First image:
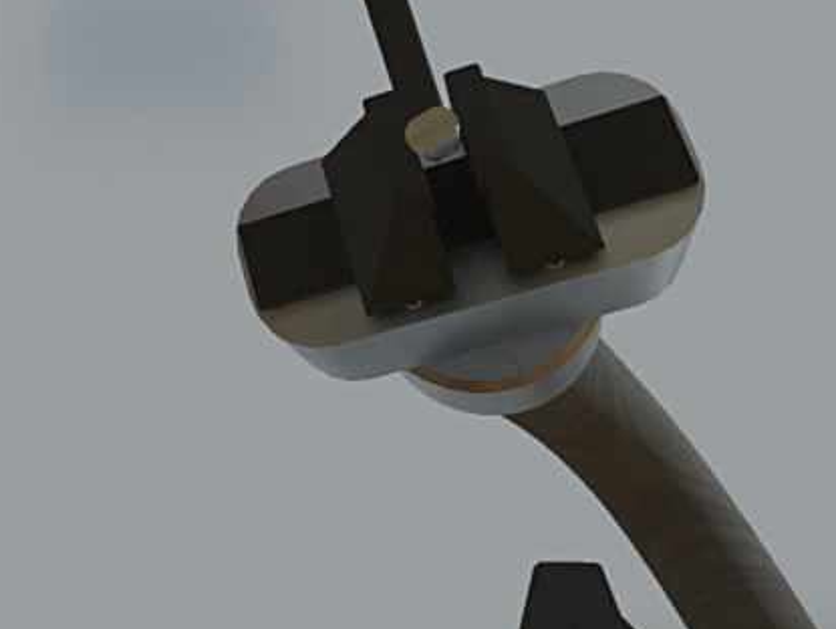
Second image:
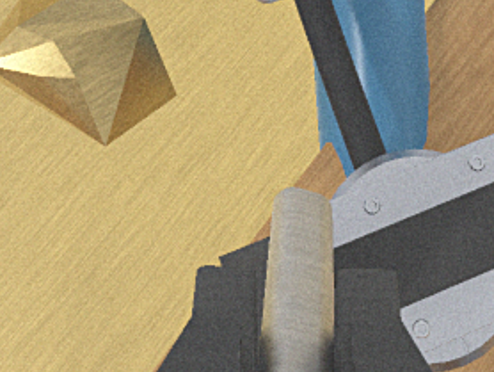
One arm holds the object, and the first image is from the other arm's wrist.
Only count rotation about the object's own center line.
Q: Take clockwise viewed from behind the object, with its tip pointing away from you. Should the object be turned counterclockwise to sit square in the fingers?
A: yes
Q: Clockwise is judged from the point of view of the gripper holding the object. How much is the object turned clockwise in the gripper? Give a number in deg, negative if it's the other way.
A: 15
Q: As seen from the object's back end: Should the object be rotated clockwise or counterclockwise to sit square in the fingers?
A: counterclockwise
